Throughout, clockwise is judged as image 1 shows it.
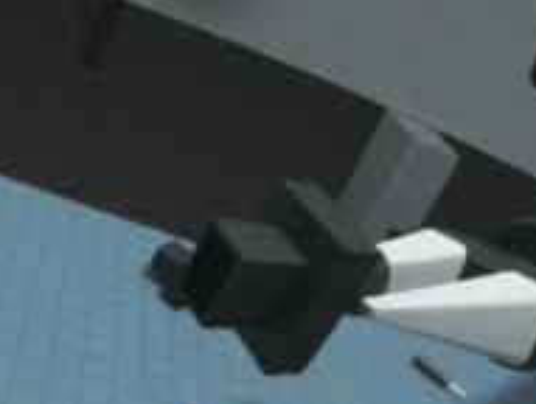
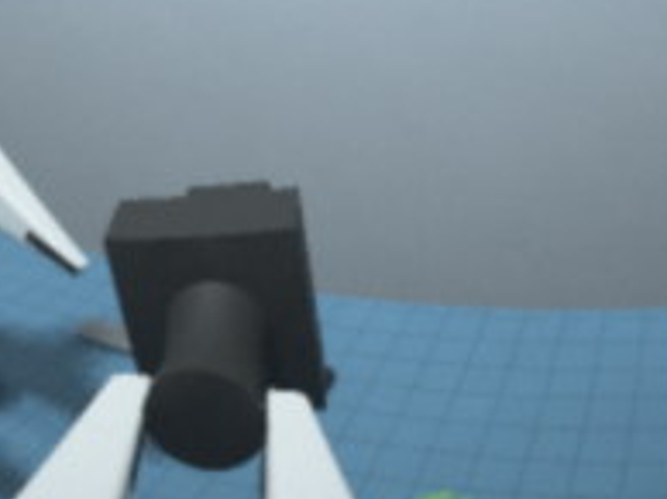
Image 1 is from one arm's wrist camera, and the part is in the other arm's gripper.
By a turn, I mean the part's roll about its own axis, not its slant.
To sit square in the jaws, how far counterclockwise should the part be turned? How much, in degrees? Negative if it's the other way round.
14
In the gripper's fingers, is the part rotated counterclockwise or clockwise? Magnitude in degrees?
clockwise, 14°
